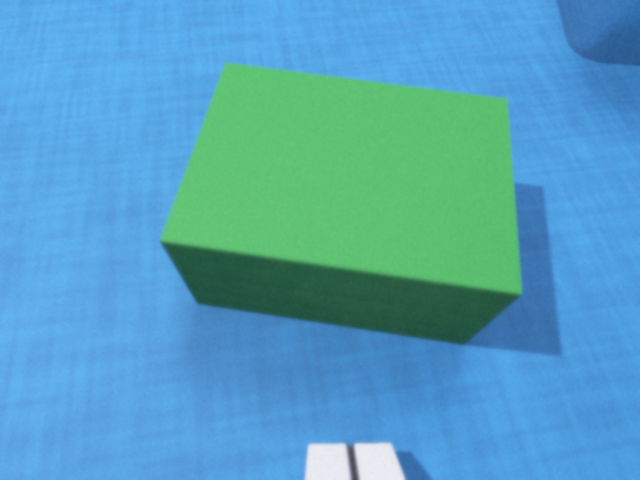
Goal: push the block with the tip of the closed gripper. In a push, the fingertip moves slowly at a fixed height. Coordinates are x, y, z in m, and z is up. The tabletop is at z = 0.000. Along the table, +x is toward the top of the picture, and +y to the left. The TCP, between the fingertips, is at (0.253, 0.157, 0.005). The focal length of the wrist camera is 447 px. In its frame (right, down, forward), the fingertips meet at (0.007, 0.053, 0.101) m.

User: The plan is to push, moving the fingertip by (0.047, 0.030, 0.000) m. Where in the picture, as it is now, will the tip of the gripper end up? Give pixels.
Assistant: (234, 279)

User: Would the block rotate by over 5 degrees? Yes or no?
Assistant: Yes

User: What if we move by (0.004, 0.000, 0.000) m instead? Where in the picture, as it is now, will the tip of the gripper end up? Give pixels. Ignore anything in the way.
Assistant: (349, 450)
